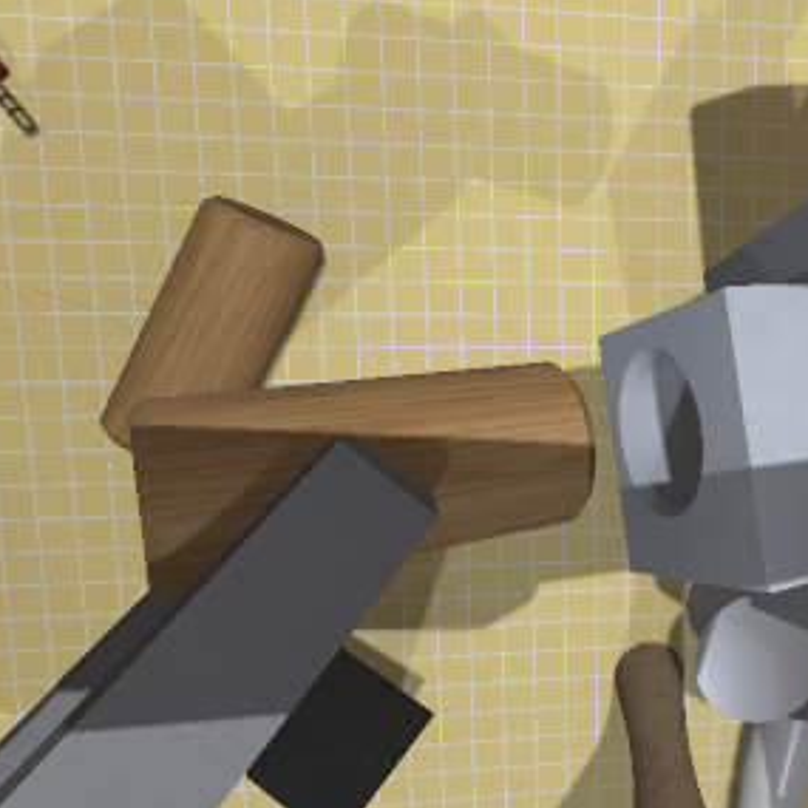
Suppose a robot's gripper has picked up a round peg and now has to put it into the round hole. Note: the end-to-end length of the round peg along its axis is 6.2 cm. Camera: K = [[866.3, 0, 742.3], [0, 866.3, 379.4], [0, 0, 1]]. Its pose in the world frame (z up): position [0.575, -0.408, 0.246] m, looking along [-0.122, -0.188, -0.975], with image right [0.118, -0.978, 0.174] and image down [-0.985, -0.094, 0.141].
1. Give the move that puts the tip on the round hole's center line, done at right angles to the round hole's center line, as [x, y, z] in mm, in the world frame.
[-2.3, 1.6, -4.2]
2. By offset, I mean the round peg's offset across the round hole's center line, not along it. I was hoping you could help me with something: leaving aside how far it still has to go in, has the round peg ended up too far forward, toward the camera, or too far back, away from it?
forward
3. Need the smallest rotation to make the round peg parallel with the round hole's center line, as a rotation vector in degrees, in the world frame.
[-1, 0, 0]
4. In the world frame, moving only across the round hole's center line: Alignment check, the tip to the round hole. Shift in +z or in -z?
-z
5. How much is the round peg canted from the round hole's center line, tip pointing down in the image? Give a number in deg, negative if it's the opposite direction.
-0.4
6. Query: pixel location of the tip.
(565, 440)
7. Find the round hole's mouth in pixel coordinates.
(657, 432)
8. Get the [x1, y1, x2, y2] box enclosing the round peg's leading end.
[538, 372, 596, 508]
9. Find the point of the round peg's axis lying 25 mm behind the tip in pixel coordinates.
(419, 462)
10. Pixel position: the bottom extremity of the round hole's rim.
(668, 507)
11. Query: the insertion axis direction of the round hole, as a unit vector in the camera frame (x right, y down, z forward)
[0.83, -0.10, 0.55]
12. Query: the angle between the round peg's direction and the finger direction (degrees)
42.8°
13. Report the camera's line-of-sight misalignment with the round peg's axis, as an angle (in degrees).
66.9°
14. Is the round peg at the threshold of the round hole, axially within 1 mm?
No
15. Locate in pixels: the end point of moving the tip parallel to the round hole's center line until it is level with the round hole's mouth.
(669, 425)
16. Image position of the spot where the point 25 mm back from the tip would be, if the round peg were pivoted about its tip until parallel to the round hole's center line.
(418, 461)
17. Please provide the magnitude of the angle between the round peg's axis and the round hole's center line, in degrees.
1.4°
